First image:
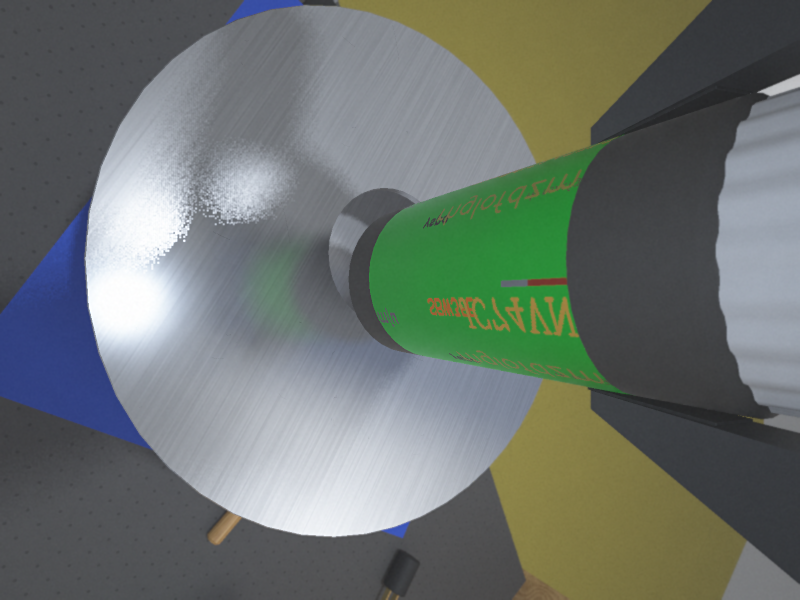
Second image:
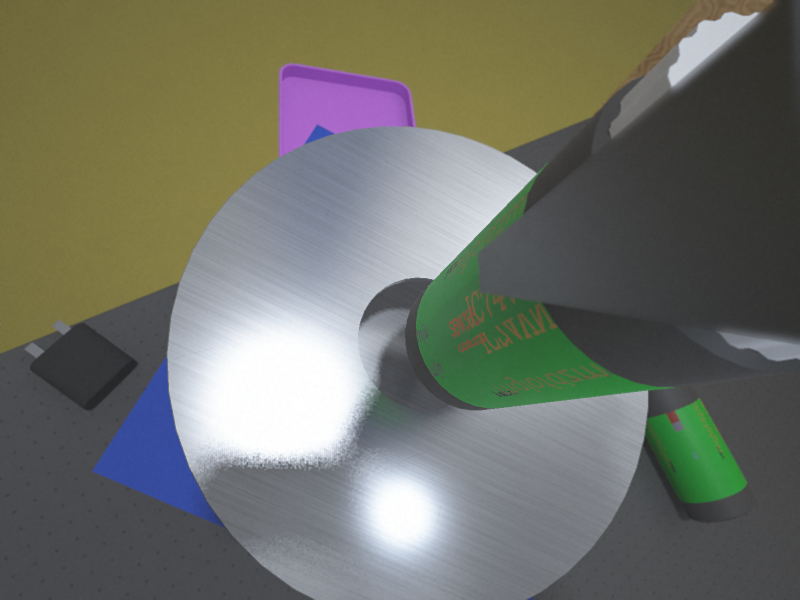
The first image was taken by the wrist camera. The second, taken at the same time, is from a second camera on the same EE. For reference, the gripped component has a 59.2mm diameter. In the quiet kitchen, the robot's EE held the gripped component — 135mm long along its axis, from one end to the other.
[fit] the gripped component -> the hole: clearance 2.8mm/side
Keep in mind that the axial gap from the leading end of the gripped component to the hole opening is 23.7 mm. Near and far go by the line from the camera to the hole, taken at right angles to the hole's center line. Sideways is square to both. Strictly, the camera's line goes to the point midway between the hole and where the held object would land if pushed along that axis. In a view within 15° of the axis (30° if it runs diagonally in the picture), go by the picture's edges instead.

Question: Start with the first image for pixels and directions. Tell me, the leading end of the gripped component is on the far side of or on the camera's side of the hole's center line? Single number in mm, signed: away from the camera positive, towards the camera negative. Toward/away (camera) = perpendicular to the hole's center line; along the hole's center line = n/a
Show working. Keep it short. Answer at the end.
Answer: The first image: leading end at (410, 281), hole at (392, 257)
The second image: leading end at (469, 340), hole at (424, 341)
Let g be the gap along the axis, d the offset away from the first image's camera, and s the offset downward in the first image
s ≈ 11.6 mm
In the first image it looks 5.8 mm out along the axis: 0.53 g + 0.85 d - 0.05 s = 5.8
In the second image it looks 10.8 mm across the axis (down is positive): -0.94 d + 0.34 s = 10.8
Solving: g = 23.7 mm, d = -7.3 mm
=> -7.3

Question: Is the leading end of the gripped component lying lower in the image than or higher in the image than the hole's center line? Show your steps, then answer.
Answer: Leading end at (410, 281), hole at (392, 257)
Gap along the axis ≈ 23.7 mm
Pushed straight in, it lands at (382, 283)
Its miss has a component of 24.7 px down in the image
Scale that way ≈ 2.14 px/mm
Offset = 24.7 / 2.14 = 11.5 mm
=> lower

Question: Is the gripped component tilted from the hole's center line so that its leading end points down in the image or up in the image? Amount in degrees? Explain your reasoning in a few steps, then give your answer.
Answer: Leading end at (410, 281)
50 mm back along its center line: (496, 275)
If it were straight, that would be at (496, 275)
The difference has a component of 0.4 px down in the image
At about 3.1 px/mm, that's 0.4 / 3.1 = 0.1 mm
Its rear end leans asin(0.1 / 50) = 0° that way
=> 0 degrees
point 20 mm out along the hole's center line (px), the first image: (416, 253)
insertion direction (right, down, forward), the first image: [-0.53, 0.00, 0.85]
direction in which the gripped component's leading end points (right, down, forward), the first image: [-0.53, 0.00, 0.85]
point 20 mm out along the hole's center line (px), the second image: (438, 331)
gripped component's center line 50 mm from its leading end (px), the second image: (529, 310)
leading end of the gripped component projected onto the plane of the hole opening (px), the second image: (450, 350)

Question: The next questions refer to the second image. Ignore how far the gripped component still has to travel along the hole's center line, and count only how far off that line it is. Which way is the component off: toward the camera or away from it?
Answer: Away from the camera, 9.1 mm.
